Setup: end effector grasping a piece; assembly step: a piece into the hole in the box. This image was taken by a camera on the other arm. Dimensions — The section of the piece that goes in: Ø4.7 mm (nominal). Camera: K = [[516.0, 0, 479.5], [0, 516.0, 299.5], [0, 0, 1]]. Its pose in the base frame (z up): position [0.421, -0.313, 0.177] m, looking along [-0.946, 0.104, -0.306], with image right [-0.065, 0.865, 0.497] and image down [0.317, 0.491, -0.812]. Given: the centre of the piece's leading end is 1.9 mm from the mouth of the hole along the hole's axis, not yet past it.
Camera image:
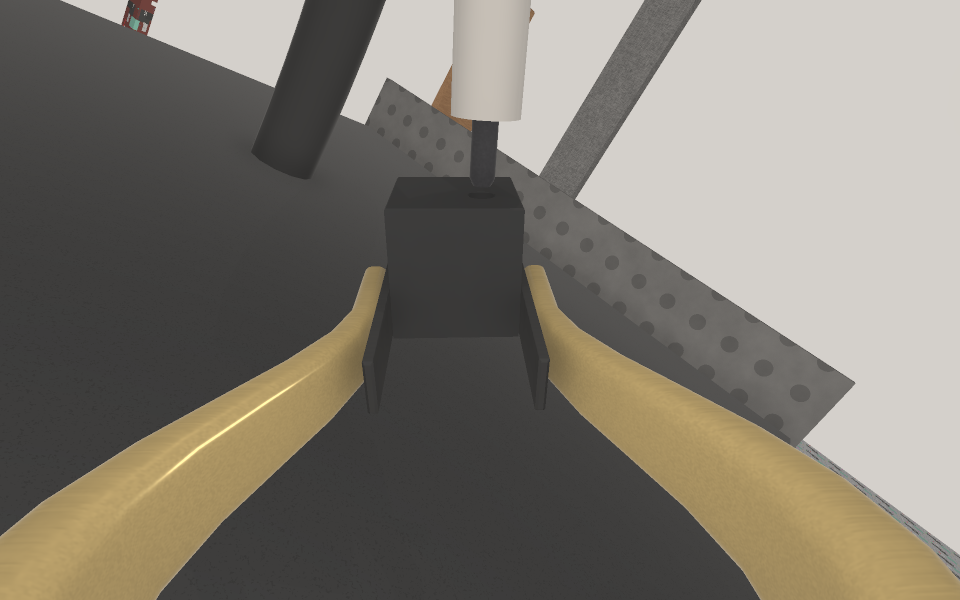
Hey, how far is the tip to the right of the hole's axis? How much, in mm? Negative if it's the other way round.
0
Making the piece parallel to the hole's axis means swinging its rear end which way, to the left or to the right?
Left
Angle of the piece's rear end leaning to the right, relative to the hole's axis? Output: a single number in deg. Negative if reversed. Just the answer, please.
+3
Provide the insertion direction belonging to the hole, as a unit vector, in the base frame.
[-0.14, 0.48, -0.87]
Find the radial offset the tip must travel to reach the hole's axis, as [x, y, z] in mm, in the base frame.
[-0.1, 0.0, 0.0]
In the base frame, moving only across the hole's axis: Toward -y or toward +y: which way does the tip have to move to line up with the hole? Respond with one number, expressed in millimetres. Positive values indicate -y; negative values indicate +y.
0
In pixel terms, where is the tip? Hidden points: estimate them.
(481, 185)
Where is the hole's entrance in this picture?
(481, 195)
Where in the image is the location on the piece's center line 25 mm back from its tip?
(490, 33)
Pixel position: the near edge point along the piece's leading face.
(481, 187)
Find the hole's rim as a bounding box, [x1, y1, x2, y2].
[468, 191, 494, 198]
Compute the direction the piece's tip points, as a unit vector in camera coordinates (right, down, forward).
[-0.06, 0.90, 0.44]
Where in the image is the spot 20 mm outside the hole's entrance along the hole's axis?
(482, 79)
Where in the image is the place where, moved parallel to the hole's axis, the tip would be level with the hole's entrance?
(481, 195)
